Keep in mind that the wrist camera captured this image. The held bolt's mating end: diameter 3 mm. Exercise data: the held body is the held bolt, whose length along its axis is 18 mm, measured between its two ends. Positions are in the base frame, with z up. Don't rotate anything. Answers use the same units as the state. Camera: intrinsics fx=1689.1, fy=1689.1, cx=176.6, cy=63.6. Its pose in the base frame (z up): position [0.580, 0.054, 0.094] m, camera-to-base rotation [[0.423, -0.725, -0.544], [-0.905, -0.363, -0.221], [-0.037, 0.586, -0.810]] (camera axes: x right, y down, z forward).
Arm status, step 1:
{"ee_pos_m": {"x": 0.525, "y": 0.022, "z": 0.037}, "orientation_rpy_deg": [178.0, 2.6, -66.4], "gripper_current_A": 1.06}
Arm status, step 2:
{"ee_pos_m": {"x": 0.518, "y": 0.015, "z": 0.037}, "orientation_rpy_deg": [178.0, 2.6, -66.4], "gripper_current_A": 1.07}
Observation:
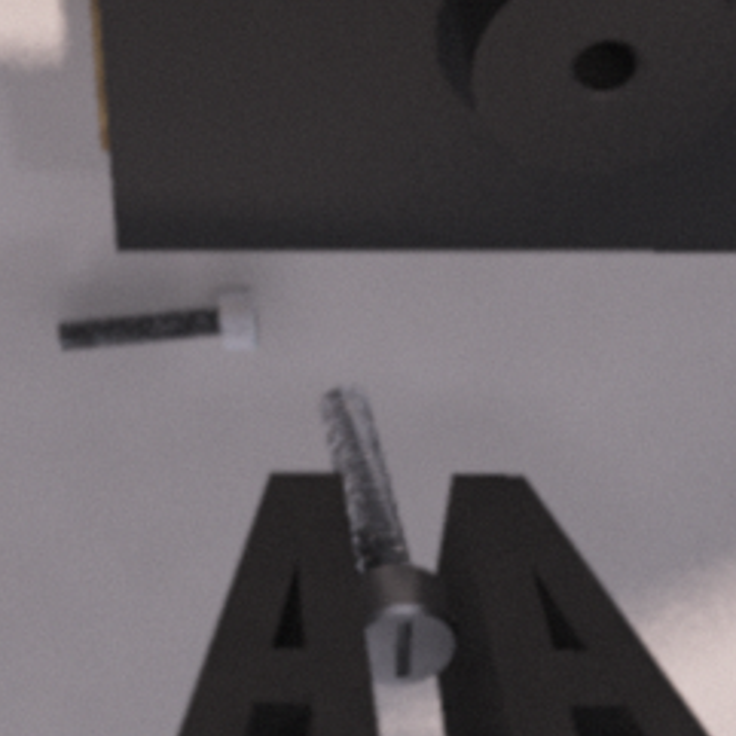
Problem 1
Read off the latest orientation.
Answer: [178.0, 2.6, -66.4]
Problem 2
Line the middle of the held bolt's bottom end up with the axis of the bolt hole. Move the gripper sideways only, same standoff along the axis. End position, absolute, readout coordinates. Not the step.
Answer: {"x": 0.541, "y": 0.010, "z": 0.037}
